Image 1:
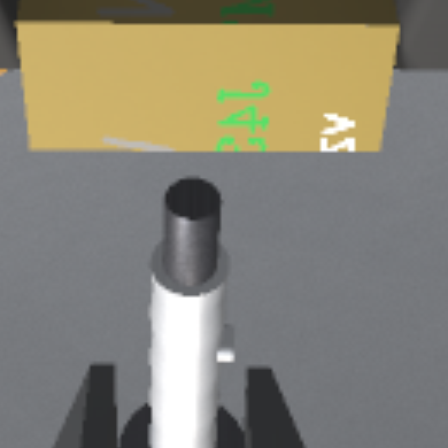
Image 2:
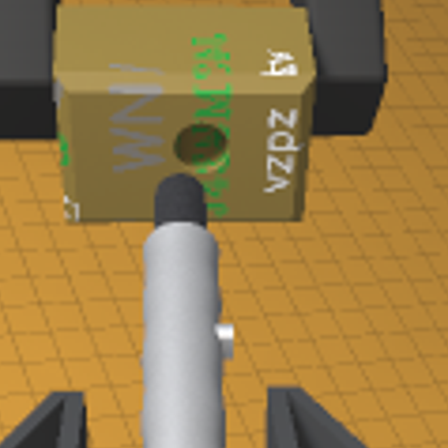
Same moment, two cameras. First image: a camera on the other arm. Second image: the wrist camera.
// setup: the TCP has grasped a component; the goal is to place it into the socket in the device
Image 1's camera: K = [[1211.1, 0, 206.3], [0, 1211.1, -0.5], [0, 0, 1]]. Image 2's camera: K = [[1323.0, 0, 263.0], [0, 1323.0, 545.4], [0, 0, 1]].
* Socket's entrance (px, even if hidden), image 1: [224, 92]
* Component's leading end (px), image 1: [192, 198]
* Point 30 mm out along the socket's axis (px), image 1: [216, 292]
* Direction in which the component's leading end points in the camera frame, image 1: [0.03, -0.76, -0.65]
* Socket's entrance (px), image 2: [201, 148]
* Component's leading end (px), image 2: [180, 193]
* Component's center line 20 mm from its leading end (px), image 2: [182, 316]
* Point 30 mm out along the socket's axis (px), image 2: [211, 319]
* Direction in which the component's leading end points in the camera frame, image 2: [-0.05, -0.78, 0.62]
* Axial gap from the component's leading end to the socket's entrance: 12 mm
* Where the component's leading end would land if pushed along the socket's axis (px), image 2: [177, 130]
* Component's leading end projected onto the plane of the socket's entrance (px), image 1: [194, 110]
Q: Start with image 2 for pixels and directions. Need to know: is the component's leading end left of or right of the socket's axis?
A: Left
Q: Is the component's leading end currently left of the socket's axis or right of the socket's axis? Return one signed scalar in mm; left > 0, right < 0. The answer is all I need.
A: 3
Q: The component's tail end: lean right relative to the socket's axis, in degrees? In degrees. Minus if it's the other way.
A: -1
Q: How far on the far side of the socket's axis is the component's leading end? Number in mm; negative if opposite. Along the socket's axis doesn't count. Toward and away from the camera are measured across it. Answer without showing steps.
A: -3
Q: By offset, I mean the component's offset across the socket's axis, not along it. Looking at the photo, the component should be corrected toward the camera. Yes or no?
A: No
